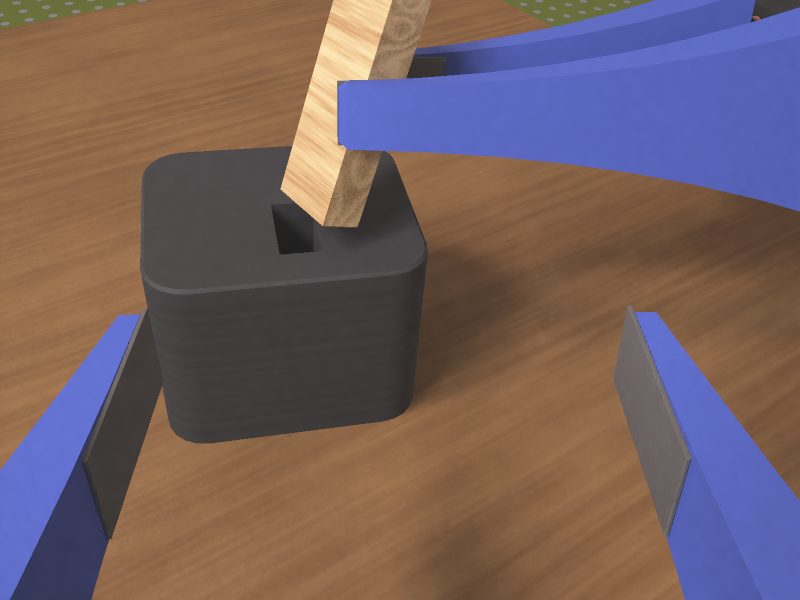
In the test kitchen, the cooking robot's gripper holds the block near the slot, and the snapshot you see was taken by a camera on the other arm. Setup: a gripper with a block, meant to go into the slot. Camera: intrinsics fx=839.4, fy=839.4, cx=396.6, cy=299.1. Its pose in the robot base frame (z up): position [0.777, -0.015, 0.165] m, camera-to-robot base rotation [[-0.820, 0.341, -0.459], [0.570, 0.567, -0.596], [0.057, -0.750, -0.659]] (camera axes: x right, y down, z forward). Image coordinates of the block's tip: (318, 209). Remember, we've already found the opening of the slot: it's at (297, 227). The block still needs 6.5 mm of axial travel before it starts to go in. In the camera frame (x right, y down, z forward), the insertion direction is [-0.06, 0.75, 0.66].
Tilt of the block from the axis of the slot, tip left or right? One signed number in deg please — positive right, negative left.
-16
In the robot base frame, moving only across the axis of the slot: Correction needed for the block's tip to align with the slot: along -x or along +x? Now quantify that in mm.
+x, 3.1 mm
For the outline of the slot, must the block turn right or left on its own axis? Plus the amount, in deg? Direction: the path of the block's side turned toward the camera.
left, 22°
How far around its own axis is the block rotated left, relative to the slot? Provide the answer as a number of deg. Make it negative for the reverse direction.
-22
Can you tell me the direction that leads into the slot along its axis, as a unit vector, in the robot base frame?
[0.00, 0.00, -1.00]
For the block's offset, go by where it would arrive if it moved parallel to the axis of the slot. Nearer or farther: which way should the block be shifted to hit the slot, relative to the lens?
Farther
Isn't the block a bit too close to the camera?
Yes
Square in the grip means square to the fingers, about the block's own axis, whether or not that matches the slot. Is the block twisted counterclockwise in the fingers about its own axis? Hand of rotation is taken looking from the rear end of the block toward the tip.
yes
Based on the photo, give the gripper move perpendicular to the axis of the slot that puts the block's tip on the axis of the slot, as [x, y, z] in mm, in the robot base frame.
[3.1, -4.2, 0.0]
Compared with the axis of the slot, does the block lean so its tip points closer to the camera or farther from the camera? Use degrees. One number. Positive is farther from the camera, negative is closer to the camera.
-15
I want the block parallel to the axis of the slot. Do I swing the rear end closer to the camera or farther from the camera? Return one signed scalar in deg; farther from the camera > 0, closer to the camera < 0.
-15
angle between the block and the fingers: 73°
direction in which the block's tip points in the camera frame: [-0.31, 0.86, 0.40]
